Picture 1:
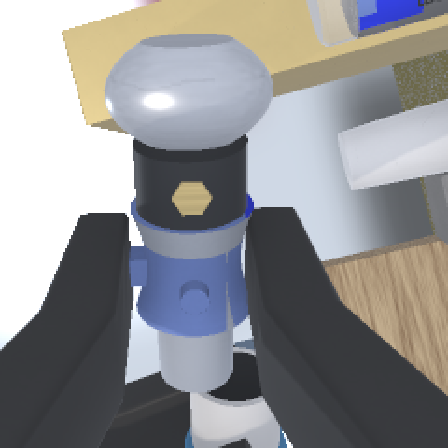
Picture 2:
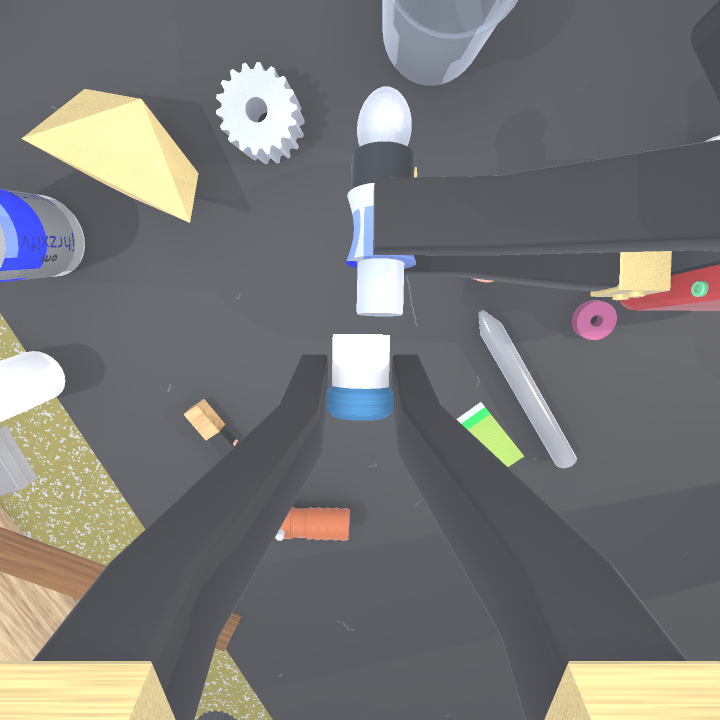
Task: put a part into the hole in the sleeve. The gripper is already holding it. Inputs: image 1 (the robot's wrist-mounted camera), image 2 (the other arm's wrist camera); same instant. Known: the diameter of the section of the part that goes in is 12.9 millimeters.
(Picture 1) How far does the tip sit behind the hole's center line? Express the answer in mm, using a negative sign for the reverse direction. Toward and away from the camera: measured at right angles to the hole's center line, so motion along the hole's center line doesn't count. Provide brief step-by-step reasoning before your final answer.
Picture 1: tip at (196, 369), hole at (235, 375)
Picture 2: tip at (379, 314), hole at (361, 334)
Let g be the gap along the axis, d the offset away from picture 1's camera, and s the offset to the right in picture 1
s ≈ -7.0 mm
In picture 1 it looks 0.9 mm out along the axis: 0.78 g + 0.63 d + 0.02 s = 0.9
In picture 2 it looks 4.9 mm across the axis (right is positive): -1.0 d + 0.04 s = 4.9
Solving: g = 5.5 mm, d = -5.2 mm
So: -5.2
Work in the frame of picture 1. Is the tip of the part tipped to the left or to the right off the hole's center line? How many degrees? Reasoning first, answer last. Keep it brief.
Tip at (196, 369)
50 mm back along its center line: (188, 93)
If it were straight, that would be at (188, 93)
The difference has a component of 0.0 px to the right
At about 6.94 px/mm, that's 0.0 / 6.94 = 0.0 mm
Its tail end leans asin(0.0 / 50) = 0° that way
So: 0°
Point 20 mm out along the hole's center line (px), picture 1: (235, 283)
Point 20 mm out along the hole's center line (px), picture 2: (362, 266)
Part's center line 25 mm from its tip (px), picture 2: (381, 223)
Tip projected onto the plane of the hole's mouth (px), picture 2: (379, 334)
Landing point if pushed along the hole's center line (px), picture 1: (197, 394)
